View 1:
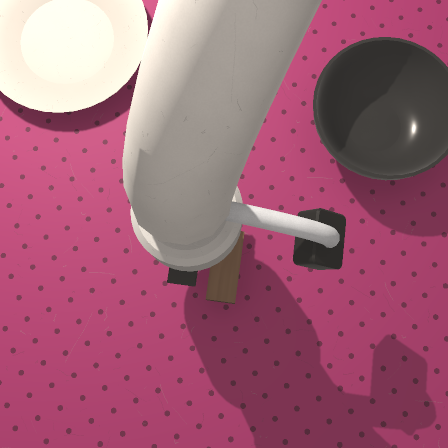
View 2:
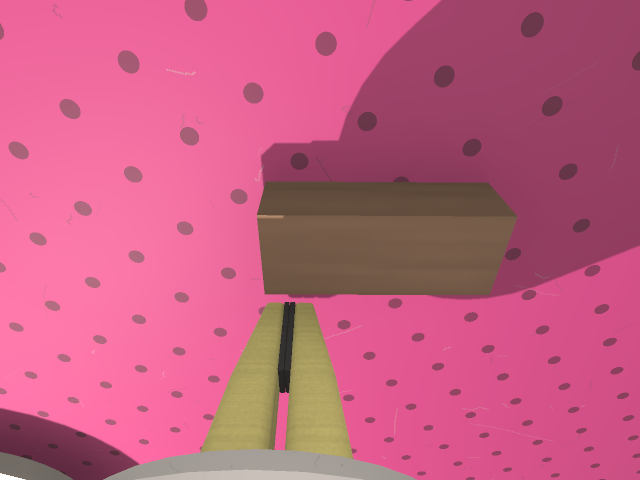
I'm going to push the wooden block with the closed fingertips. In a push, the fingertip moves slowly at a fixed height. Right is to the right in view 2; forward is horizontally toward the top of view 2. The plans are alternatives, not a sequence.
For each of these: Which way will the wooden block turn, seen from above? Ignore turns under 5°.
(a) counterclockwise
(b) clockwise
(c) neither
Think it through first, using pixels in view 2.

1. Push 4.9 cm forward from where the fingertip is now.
Center of mass: [377, 238]
Path: [290, 313] to [283, 176]
Looking along the push, its line passes 2.6 cm left of the center of mass.
Pushing on the left turns it clockwise.
Answer: b

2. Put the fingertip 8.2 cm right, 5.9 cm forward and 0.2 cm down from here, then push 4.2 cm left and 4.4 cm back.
Center of mass: [377, 238]
Path: [612, 136] to [418, 275]
Looking along the push, its line passes 2.2 cm left of the center of mass.
Pushing on the left turns it clockwise.
Answer: b

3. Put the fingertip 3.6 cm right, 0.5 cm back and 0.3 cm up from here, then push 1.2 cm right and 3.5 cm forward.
Center of mass: [377, 238]
Path: [398, 331] to [456, 245]
Looking along the push, its line passes 2.1 cm right of the center of mass.
Pushing on the right turns it counterclockwise.
Answer: a

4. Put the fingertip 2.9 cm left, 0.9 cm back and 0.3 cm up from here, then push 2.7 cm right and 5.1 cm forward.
Center of mass: [377, 238]
Path: [205, 340] to [273, 205]
Looking along the push, its line passes 3.0 cm left of the center of mass.
Pushing on the left turns it clockwise.
Answer: b

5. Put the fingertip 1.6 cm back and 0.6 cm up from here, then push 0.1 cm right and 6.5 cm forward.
Center of mass: [377, 238]
Path: [291, 358] to [282, 185]
Looking along the push, its line passes 2.5 cm left of the center of mass.
Pushing on the left turns it clockwise.
Answer: b
